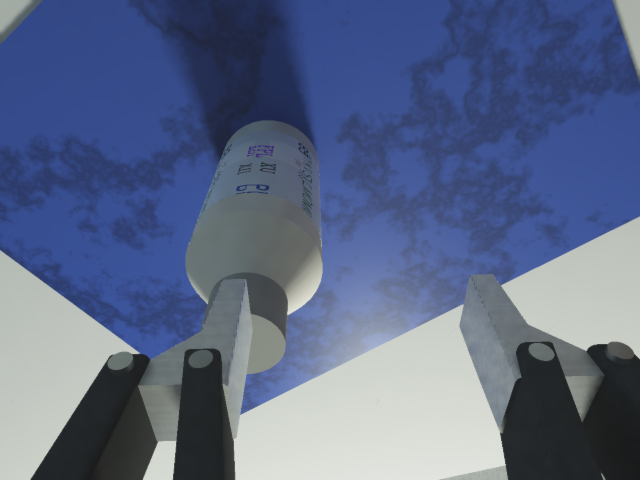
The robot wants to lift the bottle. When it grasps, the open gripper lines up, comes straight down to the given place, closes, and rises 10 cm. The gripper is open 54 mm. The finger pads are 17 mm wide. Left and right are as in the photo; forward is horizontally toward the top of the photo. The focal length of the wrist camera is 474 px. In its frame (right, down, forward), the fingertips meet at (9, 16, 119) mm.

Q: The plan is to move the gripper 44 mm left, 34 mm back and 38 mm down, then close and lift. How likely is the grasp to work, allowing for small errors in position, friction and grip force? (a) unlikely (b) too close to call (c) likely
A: c
